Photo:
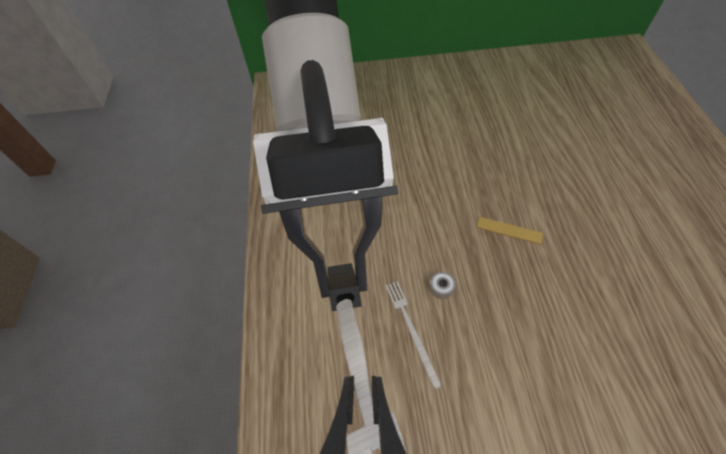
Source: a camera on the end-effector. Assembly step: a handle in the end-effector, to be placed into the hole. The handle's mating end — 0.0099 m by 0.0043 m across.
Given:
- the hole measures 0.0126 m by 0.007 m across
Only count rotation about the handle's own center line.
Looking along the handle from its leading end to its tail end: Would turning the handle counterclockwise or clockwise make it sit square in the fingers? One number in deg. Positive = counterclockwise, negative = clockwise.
25
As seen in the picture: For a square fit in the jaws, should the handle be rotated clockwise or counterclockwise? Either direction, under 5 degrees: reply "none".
clockwise
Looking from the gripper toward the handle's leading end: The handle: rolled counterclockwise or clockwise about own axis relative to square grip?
counterclockwise
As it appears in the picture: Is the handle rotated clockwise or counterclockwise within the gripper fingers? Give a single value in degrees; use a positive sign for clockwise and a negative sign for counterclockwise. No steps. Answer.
-25
